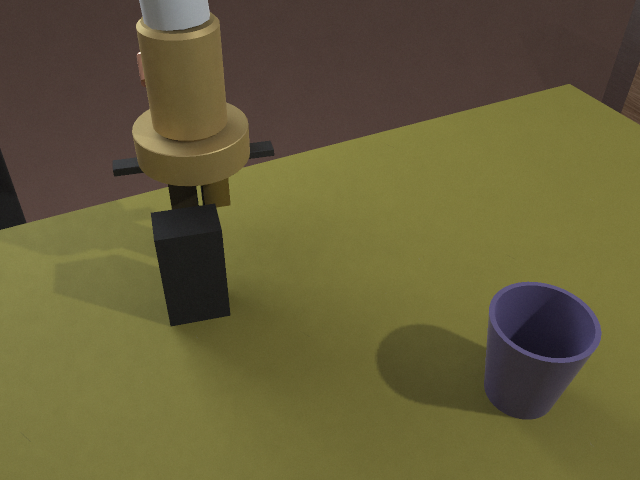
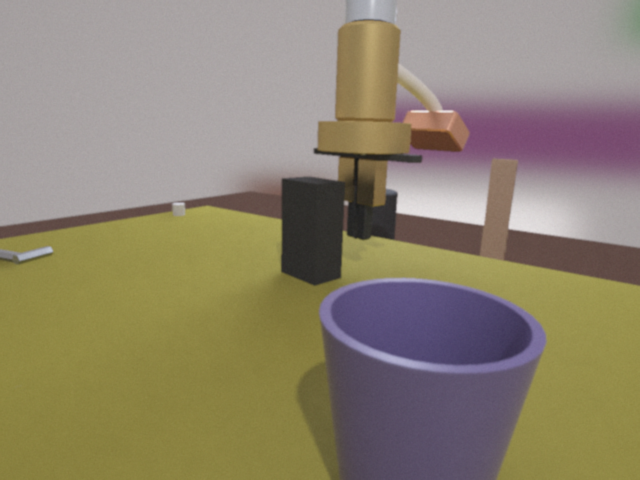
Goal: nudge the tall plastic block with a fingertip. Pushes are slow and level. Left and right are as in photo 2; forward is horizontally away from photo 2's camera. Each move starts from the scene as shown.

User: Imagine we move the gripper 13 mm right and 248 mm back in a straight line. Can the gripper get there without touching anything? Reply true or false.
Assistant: false

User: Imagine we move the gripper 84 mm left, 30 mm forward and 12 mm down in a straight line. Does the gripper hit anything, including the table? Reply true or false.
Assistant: true
